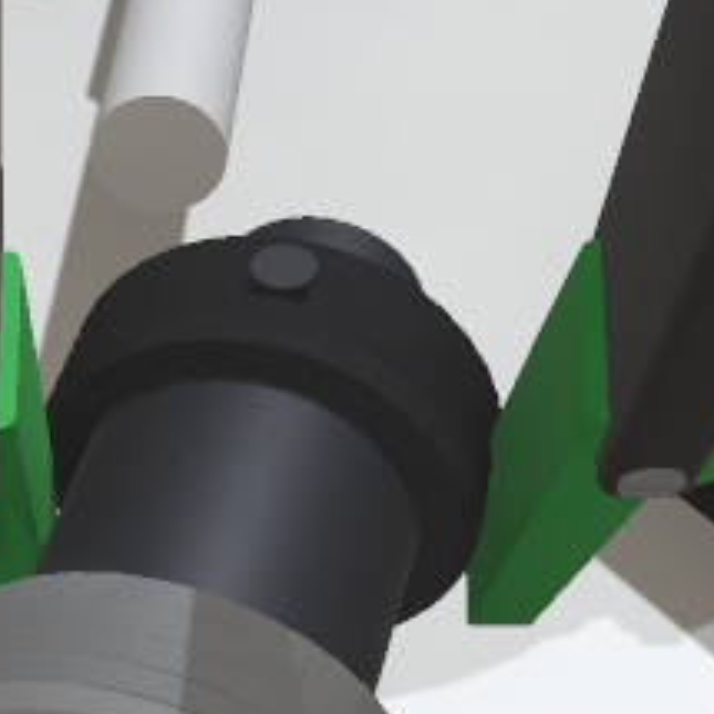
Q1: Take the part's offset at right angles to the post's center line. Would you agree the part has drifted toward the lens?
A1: Yes
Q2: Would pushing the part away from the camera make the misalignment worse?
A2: No
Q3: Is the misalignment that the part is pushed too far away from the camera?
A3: No
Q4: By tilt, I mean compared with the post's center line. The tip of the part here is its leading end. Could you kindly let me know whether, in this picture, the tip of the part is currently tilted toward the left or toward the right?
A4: The tip is tilted toward the right.
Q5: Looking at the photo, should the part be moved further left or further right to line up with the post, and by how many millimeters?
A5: Further left, 19.6 mm
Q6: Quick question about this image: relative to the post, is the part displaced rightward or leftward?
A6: It's displaced rightward.
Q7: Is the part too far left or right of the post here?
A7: right
